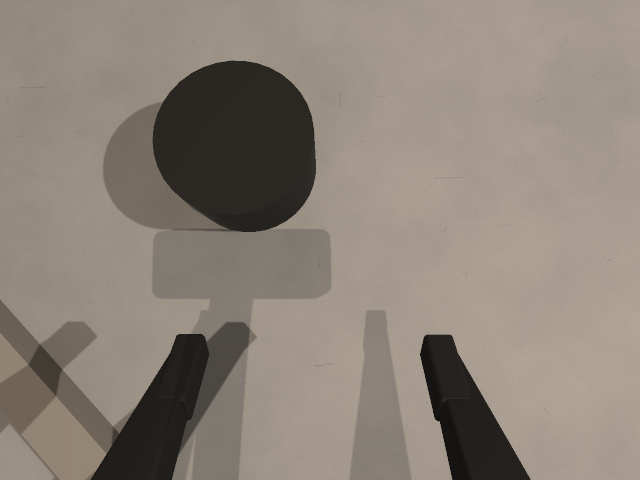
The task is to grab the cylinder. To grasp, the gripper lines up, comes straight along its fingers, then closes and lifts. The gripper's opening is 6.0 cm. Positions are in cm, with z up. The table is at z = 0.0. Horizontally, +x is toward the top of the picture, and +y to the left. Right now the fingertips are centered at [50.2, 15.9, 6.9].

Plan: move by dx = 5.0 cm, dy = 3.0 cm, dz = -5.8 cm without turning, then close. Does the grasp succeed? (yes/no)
no

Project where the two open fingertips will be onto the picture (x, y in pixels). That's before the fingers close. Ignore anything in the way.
[180, 214] and [316, 214]

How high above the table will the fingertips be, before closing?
1.1 cm
